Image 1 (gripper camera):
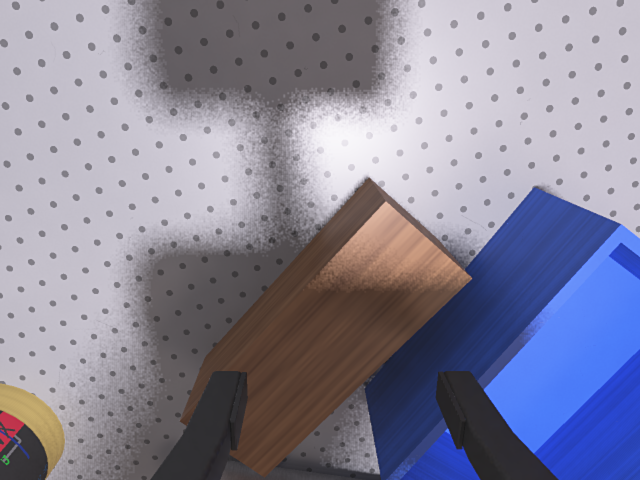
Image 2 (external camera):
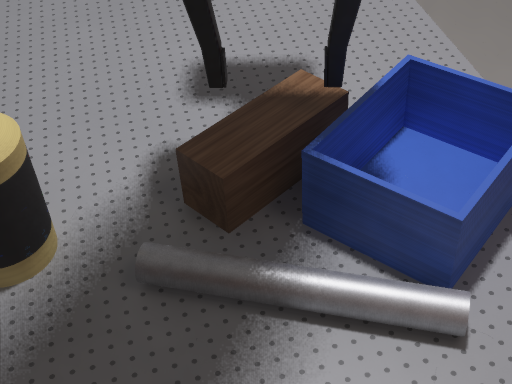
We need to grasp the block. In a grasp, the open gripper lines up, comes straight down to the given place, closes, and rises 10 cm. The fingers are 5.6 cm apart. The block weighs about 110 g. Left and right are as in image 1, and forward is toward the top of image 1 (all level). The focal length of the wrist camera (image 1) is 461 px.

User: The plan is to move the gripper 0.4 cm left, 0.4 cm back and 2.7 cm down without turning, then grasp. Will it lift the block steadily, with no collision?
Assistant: No

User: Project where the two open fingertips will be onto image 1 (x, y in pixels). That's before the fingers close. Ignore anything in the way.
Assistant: (247, 348) and (405, 348)

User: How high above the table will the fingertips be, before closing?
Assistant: 3.8 cm

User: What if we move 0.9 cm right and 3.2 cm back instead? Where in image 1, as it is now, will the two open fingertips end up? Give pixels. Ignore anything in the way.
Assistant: (279, 471) and (455, 470)

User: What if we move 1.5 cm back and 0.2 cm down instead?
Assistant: (250, 421) and (431, 420)
